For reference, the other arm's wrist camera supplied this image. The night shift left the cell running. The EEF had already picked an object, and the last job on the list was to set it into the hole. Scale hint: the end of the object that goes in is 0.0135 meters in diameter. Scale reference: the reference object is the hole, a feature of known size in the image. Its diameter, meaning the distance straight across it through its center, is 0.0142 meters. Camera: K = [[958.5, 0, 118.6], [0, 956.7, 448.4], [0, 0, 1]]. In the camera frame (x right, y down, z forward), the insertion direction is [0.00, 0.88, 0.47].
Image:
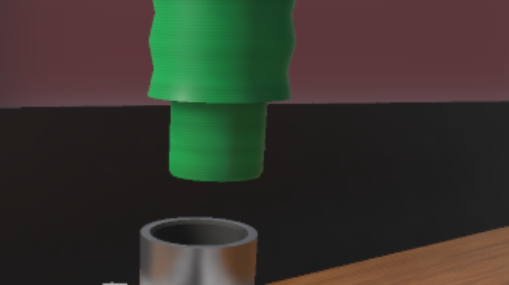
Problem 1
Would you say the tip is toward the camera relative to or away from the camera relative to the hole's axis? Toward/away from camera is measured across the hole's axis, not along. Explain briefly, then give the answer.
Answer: Tip at [215, 174], hole at [198, 232]
Gap along the axis ≈ 9.8 mm
Pushed straight in, it lands at [212, 240]
Its miss has a component of 8.1 px toward the camera
Scale that way ≈ 1.78 px/mm
Offset = 8.1 / 1.78 = 4.6 mm
Final answer: Toward
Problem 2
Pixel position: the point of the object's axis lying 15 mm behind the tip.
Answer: [220, 62]
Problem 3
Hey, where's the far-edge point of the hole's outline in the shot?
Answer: [199, 220]
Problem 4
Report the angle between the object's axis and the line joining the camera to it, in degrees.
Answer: 81°
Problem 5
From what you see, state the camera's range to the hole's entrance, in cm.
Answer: 15.2 cm
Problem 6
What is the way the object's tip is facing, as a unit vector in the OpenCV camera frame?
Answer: [-0.01, 0.91, 0.42]
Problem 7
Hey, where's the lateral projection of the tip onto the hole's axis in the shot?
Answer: [201, 167]
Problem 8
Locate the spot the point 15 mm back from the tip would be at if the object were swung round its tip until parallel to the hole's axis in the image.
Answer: [220, 63]
